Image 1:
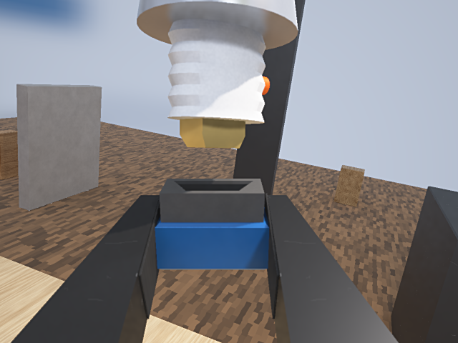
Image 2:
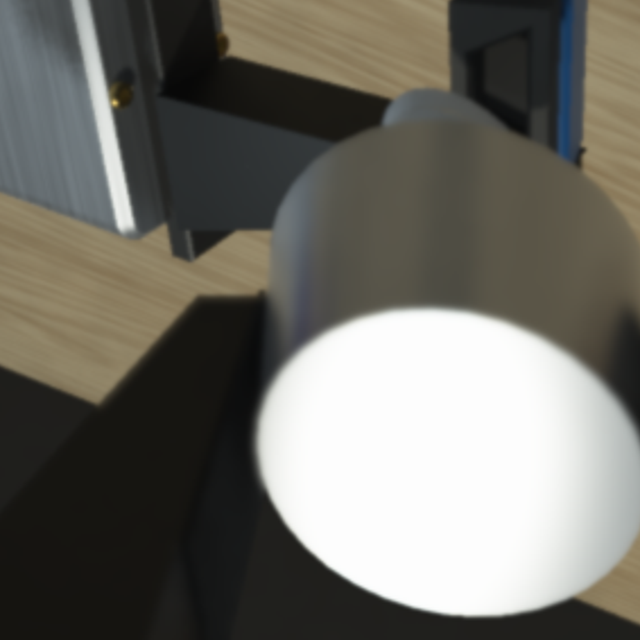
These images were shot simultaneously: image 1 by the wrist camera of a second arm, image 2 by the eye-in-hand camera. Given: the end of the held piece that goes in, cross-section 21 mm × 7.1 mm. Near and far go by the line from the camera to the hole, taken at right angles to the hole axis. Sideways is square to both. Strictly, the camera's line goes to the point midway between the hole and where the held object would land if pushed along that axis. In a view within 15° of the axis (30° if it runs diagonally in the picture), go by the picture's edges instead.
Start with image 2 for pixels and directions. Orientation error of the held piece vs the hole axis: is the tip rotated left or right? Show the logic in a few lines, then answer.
Tip at [471, 153]
50 mm back along its center line: [459, 404]
If it were straight, that would be at [342, 389]
The difference has a component of 108.6 px right
At about 10.19 px/mm, that's 108.6 / 10.19 = 10.7 mm
Its back end leans asin(10.7 / 50) = 12° that way, so its tip points left
So: Left

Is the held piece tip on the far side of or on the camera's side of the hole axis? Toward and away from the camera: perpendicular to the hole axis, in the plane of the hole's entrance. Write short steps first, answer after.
Image 2: tip at [471, 153], hole at [498, 105]
Image 1: tip at [218, 147], hole at [212, 185]
Let g be the gap along the axis, d the offset away from image 2's camera, and s the offset to the right in image 2
s ≈ -0.2 mm
In image 2 it looks 7.4 mm out along the axis: 0.49 g + 0.87 d = 7.4
In image 1 it looks 10.9 mm out along the axis: 0.95 g - 0.15 d + 0.28 s = 10.9
Solving: g = 11.8 mm, d = 1.8 mm
So: Far side

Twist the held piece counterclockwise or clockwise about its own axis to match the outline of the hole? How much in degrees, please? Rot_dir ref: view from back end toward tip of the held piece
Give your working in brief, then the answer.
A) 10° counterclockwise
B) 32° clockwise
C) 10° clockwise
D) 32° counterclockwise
Across its tip, its midline runs from [453, 163] to [488, 143]
Matched to the hole, that would run from [450, 153] to [492, 153]
So it's rolled about 32° counterclockwise
So: B
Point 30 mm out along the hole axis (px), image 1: [211, 83]
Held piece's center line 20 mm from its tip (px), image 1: [218, 77]
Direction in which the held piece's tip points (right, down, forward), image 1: [-0.02, 1.00, 0.05]
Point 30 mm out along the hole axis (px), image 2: [440, 212]
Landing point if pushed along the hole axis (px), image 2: [491, 115]
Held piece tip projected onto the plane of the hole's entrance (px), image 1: [218, 186]

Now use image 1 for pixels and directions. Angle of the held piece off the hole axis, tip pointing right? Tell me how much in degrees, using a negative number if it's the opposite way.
-1

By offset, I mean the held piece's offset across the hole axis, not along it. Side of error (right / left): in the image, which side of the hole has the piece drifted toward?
Right

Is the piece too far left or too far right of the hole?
right
